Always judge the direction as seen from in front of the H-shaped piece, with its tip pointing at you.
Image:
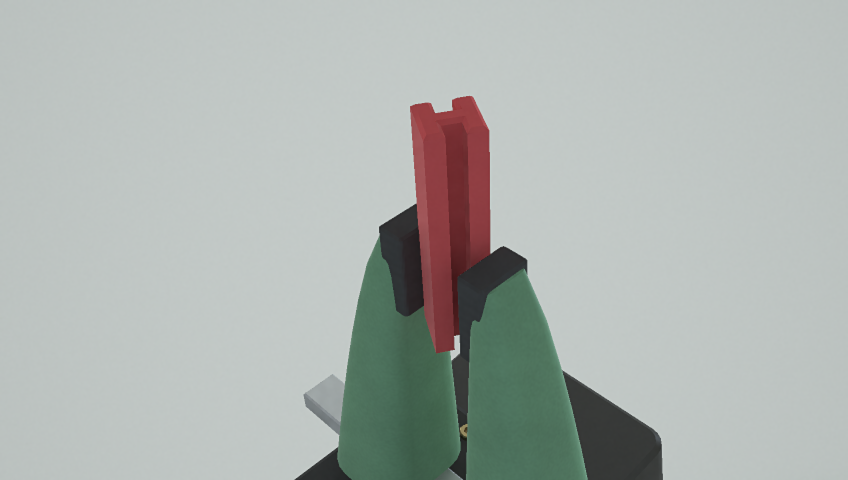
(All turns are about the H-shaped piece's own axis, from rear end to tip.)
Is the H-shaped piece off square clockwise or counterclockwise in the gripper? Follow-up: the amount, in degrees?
clockwise, 32°

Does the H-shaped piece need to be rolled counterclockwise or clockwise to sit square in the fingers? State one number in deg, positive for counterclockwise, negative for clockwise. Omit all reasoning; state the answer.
32
